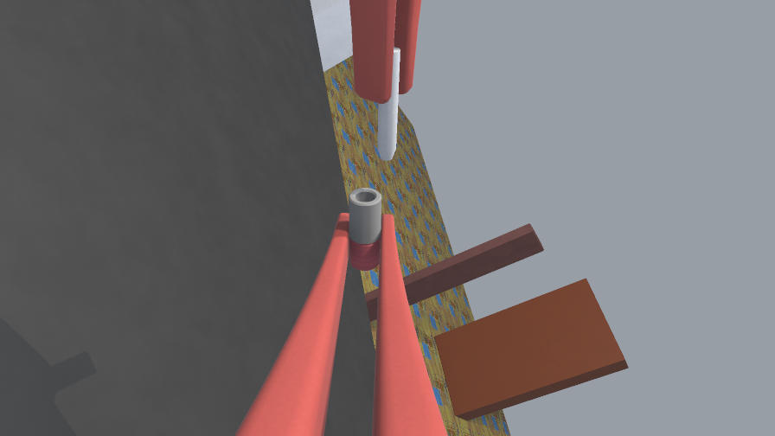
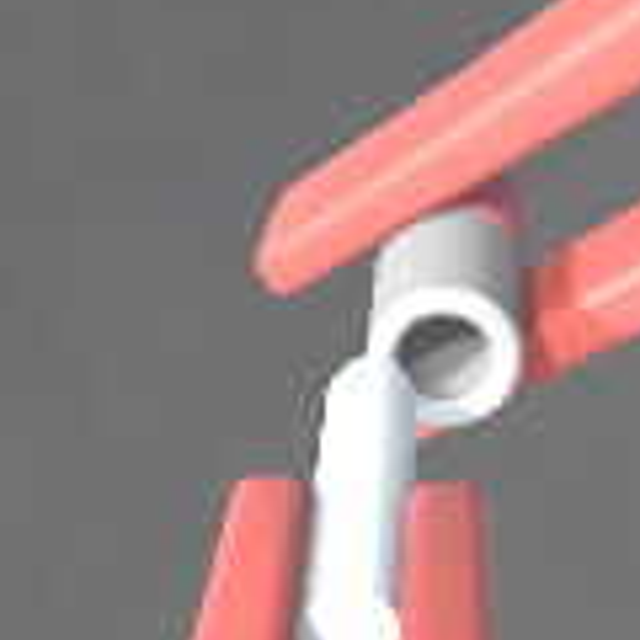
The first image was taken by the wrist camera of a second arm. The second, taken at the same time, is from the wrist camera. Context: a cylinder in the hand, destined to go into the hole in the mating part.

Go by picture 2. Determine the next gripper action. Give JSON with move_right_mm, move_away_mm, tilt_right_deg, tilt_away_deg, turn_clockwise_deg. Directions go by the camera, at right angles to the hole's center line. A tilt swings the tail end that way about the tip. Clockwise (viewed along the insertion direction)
{"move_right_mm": 3.9, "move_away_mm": 4.0, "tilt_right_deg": 0, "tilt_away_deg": 0, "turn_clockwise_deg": 0}
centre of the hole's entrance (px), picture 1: (365, 195)
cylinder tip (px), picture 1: (386, 158)
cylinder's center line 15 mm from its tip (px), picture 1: (388, 103)
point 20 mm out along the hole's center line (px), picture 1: (365, 128)
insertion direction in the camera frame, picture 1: [-0.03, 0.82, 0.57]
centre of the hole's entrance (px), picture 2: (444, 361)
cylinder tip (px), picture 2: (374, 378)
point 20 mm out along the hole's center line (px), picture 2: (436, 520)
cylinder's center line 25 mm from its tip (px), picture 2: (352, 601)
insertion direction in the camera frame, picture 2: [0.03, -0.47, 0.88]
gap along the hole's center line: 11.6 mm
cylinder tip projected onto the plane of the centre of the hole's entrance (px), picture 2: (383, 293)
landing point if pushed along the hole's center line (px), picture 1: (385, 195)
